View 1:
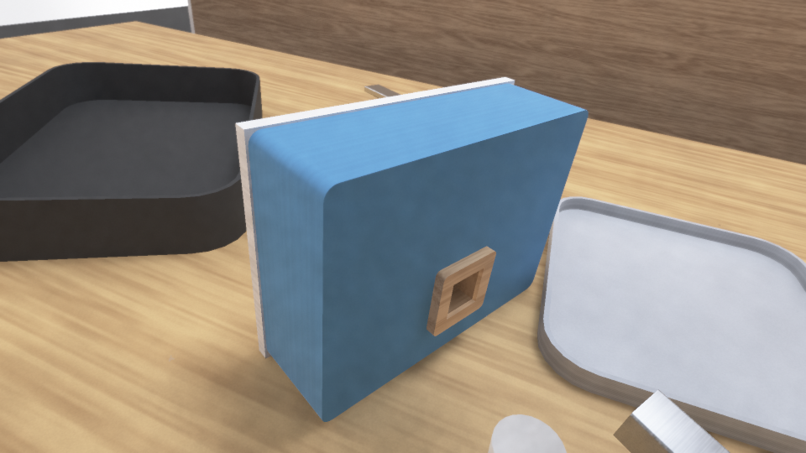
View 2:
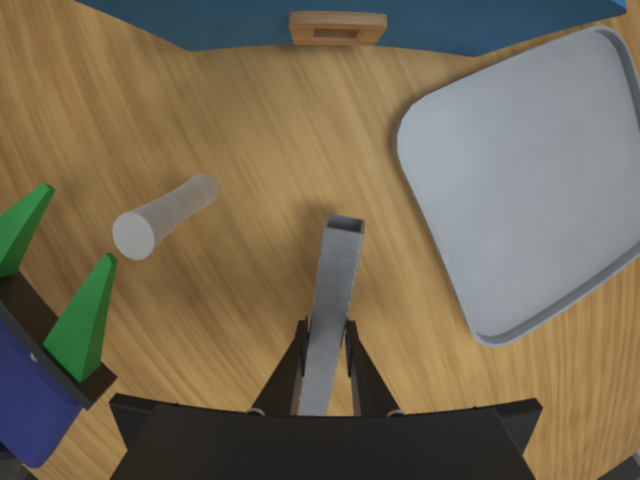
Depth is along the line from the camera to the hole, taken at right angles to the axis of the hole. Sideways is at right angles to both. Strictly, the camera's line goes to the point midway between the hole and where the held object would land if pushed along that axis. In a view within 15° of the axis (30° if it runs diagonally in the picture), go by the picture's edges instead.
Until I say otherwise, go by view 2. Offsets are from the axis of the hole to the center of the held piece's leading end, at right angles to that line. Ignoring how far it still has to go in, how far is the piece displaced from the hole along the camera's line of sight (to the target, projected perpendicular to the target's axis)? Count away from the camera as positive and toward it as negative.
+2 mm
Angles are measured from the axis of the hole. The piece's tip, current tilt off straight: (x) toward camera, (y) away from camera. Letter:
x
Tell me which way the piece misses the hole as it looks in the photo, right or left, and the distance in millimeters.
Right, 4 millimeters
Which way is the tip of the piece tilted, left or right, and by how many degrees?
Right, 6.8 degrees
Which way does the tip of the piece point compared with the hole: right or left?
Right
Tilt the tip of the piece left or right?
Left
